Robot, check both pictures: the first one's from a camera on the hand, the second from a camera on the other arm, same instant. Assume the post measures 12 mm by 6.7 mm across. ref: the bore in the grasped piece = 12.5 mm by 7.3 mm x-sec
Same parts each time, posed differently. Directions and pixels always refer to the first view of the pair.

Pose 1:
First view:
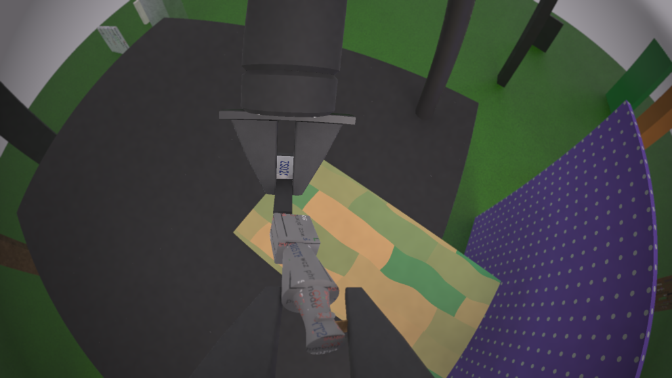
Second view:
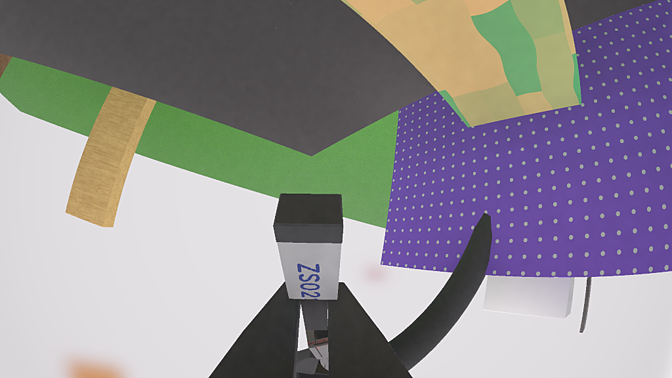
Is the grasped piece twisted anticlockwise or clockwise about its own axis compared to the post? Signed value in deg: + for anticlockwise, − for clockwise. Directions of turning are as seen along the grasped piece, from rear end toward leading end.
-11
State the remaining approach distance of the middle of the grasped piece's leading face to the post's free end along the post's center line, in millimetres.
11 mm

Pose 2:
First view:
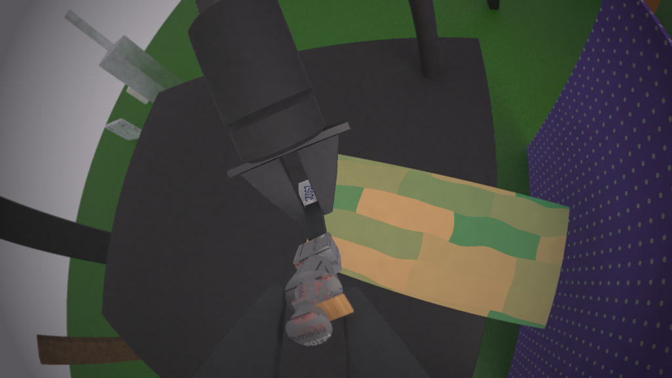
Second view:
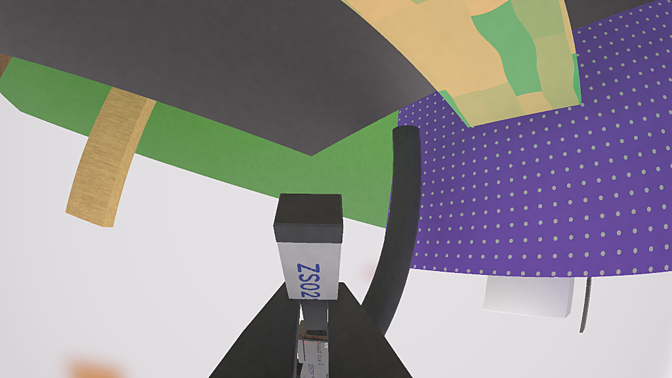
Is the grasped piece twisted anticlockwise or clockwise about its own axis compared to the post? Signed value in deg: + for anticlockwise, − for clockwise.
+6
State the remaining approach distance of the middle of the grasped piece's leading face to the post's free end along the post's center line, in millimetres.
10 mm

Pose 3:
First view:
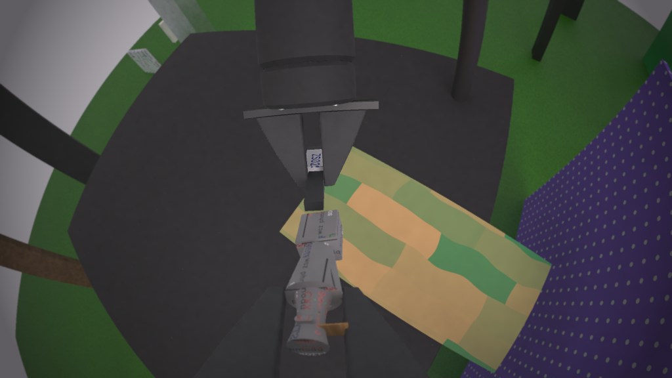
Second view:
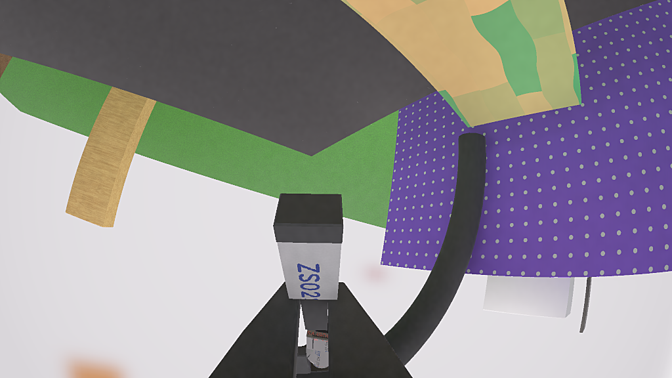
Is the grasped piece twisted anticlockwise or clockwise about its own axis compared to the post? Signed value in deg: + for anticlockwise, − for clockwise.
+8
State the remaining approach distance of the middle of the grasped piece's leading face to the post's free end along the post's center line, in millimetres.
13 mm
